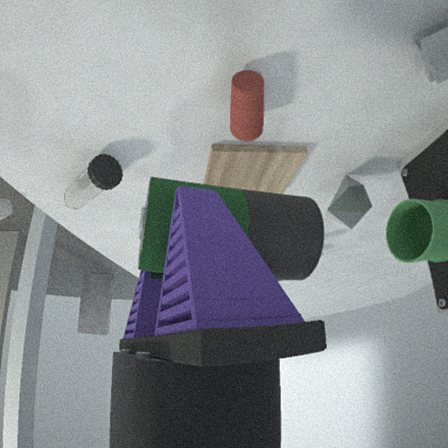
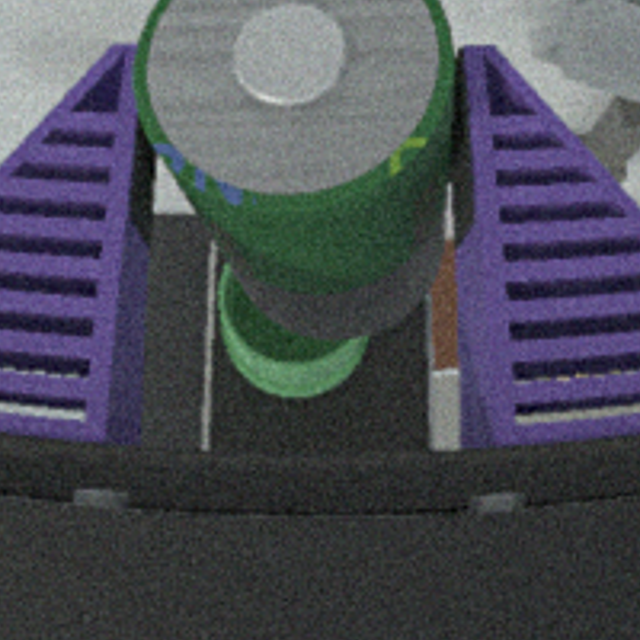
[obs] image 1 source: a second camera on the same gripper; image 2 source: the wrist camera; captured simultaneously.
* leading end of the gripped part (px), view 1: (301, 238)
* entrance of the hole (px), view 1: (408, 230)
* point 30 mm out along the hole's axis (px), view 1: (378, 230)
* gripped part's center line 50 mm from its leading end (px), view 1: (174, 227)
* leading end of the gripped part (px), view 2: (338, 238)
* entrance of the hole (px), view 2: (295, 294)
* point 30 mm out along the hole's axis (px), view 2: (295, 268)
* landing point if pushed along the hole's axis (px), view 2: (324, 327)
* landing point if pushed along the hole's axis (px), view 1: (421, 238)

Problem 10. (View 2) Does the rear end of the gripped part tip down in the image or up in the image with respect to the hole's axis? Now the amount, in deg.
up, 3.5°

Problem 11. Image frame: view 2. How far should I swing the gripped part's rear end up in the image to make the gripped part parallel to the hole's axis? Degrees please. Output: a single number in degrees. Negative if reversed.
-3.5

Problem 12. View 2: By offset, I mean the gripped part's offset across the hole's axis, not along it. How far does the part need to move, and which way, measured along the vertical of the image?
8.1 mm toward the top

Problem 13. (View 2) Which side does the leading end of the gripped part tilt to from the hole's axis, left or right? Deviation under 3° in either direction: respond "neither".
right

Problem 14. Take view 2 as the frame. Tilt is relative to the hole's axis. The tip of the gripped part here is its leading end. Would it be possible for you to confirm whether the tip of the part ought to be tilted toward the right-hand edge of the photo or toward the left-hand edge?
It ought to be tilted toward the left-hand edge.

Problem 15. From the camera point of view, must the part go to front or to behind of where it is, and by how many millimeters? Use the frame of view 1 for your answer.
To behind, 9.6 mm

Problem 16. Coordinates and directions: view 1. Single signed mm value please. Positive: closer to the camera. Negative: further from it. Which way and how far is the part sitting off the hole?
9.6
